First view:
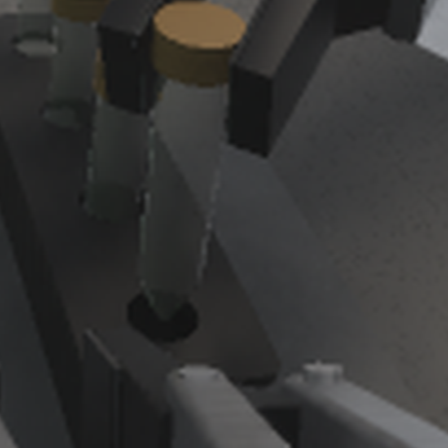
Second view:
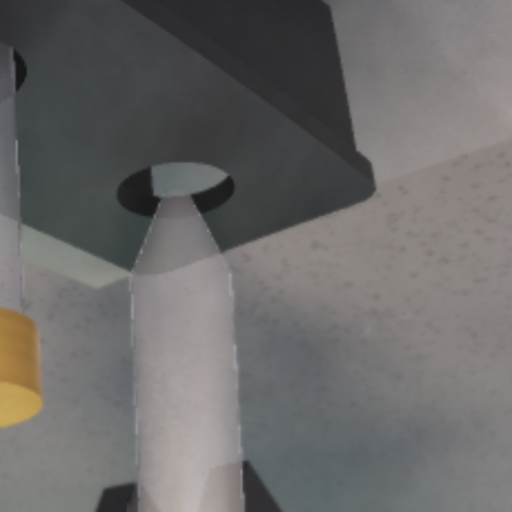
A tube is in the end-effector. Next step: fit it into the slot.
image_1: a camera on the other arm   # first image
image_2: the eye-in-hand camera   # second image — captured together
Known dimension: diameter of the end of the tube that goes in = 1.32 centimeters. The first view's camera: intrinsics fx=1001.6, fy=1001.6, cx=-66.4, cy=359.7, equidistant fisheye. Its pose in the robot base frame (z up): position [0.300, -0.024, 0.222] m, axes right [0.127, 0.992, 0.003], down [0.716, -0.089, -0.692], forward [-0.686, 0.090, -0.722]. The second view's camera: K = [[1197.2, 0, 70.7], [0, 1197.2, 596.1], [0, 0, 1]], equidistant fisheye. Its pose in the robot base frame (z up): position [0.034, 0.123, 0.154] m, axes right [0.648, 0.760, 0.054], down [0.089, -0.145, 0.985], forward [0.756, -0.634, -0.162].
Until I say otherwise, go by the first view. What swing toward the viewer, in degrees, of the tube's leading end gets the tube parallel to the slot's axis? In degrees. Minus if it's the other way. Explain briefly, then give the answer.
Leading end at (163, 314)
50 mm back along its center line: (189, 123)
If it were straight, that would be at (204, 116)
The difference has a component of 9.5 px toward the viewer
At about 2.79 px/mm, that's 9.5 / 2.79 = 3.4 mm
Its tail end leans asin(3.4 / 50) = 4° that way, so its leading end points away from the viewer
=> 4
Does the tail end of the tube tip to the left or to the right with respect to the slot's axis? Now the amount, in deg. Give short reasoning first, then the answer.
Leading end at (163, 314)
50 mm back along its center line: (189, 123)
If it were straight, that would be at (204, 116)
The difference has a component of 12.9 px to the left
At about 5.48 px/mm, that's 12.9 / 5.48 = 2.4 mm
Its tail end leans asin(2.4 / 50) = 3° that way, so its leading end points to the right
=> 3 degrees left
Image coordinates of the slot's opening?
(162, 315)
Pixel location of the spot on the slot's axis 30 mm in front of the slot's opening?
(186, 204)
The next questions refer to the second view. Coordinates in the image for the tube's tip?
(176, 192)
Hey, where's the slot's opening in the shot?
(175, 191)
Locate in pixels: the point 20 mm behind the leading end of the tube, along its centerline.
(183, 333)
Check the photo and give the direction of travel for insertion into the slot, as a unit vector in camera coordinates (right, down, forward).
[-0.05, -0.99, 0.16]
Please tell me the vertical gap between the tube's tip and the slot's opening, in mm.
0.3
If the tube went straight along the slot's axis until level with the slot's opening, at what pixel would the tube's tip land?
(175, 191)
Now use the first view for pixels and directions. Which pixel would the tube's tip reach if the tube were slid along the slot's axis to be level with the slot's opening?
(163, 315)
